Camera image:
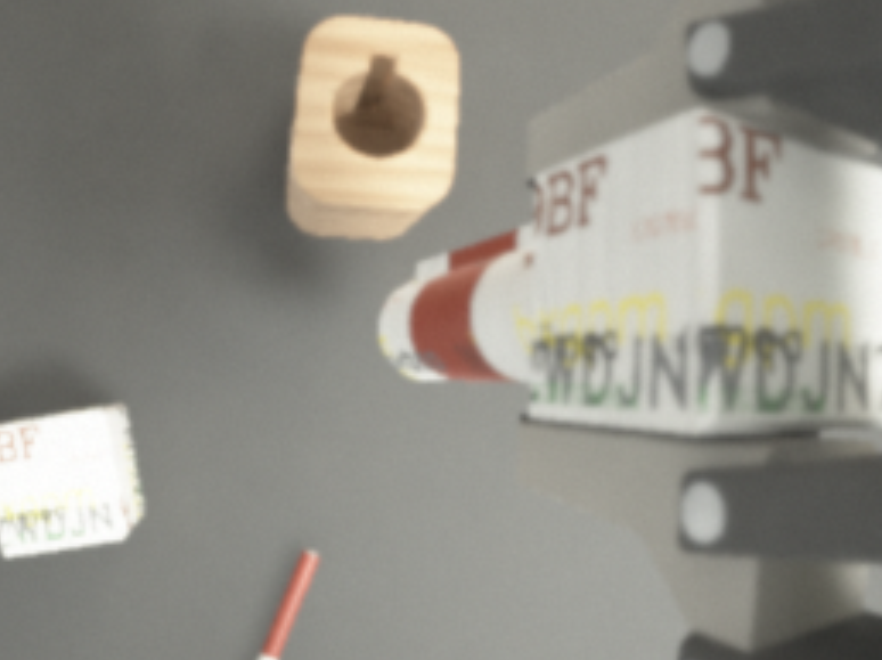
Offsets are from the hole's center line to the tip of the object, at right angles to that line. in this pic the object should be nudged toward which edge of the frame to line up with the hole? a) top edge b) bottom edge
a
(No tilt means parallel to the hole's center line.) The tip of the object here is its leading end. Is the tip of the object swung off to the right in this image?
No.
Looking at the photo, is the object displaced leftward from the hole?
No
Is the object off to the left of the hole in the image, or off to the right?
It's off to the right.
